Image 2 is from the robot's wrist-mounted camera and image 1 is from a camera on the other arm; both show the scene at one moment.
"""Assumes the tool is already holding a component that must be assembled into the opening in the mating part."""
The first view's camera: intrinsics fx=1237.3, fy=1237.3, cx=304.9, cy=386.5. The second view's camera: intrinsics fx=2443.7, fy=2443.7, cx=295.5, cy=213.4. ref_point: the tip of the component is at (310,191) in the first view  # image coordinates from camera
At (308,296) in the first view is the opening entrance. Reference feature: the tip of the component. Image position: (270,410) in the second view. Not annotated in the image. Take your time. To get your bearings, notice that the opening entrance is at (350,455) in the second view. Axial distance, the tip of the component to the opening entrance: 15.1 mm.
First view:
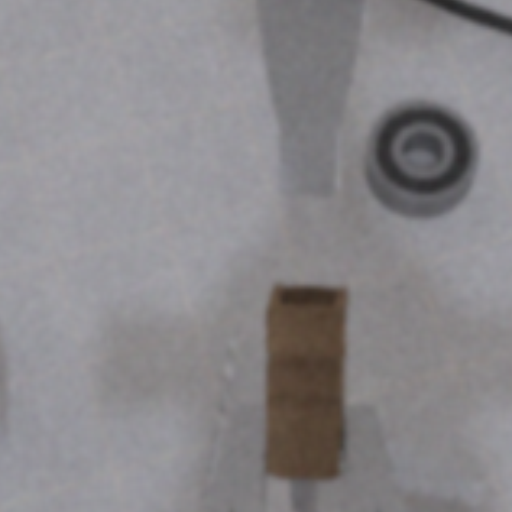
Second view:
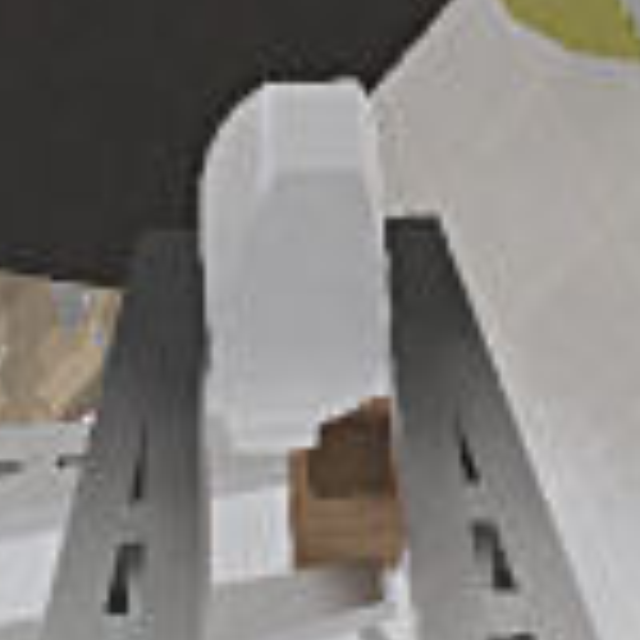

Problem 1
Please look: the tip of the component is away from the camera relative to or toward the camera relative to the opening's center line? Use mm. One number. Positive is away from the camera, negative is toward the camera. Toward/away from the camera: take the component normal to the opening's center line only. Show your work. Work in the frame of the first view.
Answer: The first view: tip at (310,191), opening at (308,296)
The second view: tip at (270,410), opening at (350,455)
Let g be the gap along the axis, d the offset away from the first view's camera, and s the offset to the right in the first view
s ≈ 0.0 mm
In the first view it looks 12.3 mm out along the axis: 0.95 g + 0.31 d = 12.3
In the second view it looks -6.6 mm across the axis (right is positive): 0.97 d + 0.25 s = -6.6
Solving: g = 15.2 mm, d = -6.8 mm
Answer: -6.8

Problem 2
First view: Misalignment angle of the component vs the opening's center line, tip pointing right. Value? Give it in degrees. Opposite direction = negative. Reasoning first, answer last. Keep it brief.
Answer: Tip at (310,191)
20 mm back along its center line: (313,12)
If it were straight, that would be at (313,12)
The difference has a component of 0.1 px right
At about 9.03 px/mm, that's 0.1 / 9.03 = 0.0 mm
Its rear end leans asin(0.0 / 20) = 0° that way
Answer: 0

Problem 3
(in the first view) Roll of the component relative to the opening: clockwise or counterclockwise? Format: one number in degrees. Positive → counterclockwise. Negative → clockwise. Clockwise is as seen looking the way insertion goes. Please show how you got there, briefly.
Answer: Across its tip, its midline runs from (281,190) to (338,192)
Matched to the opening, that would run from (281,190) to (338,192)
So it's rolled about 0°
Answer: 0

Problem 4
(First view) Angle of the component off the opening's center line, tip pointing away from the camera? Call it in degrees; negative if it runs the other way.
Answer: -3

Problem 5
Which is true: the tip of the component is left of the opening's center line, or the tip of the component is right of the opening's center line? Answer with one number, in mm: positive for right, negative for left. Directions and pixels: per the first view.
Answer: 0.0
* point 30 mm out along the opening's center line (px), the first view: (312,52)
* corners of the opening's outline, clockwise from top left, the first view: (282,287), (338,289), (335,307), (276,304)
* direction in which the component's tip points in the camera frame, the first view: [-0.02, 0.94, 0.34]
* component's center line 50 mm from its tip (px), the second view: (311,150)
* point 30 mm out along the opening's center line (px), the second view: (365,337)
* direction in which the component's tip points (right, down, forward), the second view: [-0.06, 0.38, 0.92]
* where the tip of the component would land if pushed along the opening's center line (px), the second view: (269,464)
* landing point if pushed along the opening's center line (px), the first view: (307,314)

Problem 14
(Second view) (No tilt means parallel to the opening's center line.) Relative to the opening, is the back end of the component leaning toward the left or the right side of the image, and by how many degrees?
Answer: Toward the right side, 2 degrees

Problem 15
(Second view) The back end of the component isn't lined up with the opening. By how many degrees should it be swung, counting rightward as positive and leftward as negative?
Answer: -2°
